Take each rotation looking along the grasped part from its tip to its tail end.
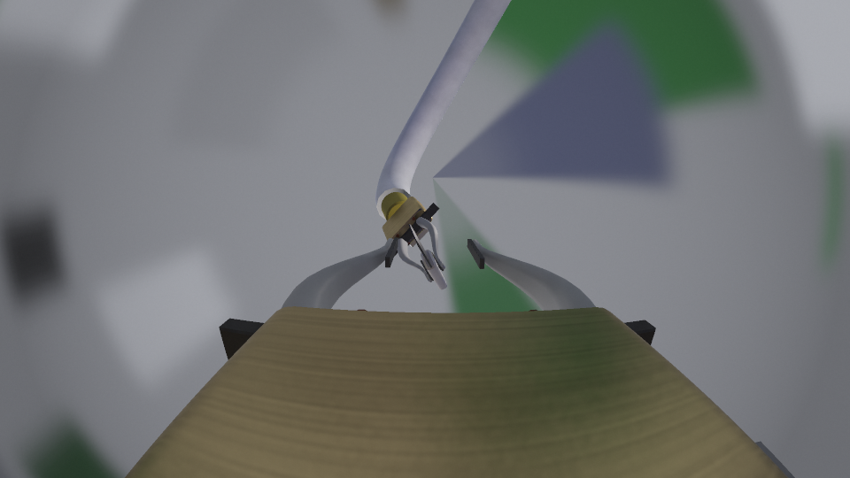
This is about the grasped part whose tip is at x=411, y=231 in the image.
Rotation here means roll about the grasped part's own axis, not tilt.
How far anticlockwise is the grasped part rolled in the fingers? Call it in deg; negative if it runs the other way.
-17
